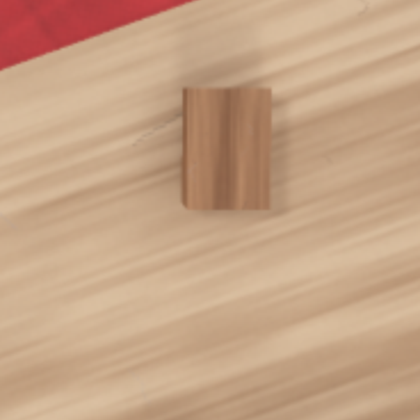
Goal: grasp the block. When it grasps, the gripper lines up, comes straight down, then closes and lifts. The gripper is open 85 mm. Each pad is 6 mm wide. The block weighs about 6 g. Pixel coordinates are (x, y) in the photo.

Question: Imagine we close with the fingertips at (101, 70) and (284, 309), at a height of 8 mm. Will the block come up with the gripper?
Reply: No.
